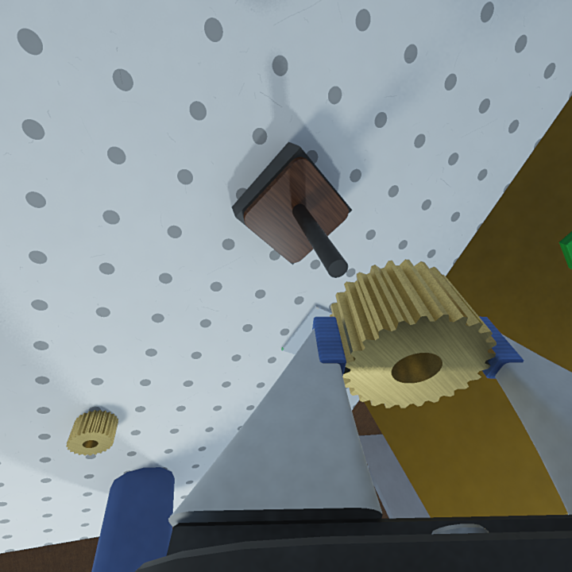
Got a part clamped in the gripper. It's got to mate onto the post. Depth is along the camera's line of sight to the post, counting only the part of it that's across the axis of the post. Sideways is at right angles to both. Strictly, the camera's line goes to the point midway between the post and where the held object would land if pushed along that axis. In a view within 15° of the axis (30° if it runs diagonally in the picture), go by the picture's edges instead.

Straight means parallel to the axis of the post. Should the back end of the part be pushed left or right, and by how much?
Right, 9°
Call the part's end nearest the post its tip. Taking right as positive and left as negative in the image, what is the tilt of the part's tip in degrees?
9°
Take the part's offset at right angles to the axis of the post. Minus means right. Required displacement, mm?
6.0 mm
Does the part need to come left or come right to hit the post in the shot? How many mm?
Left, 6.0 mm
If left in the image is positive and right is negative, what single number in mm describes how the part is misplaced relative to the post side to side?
-6.0 mm
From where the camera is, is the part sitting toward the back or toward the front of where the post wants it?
front
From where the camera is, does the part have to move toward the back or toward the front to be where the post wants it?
back
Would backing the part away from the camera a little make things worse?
No
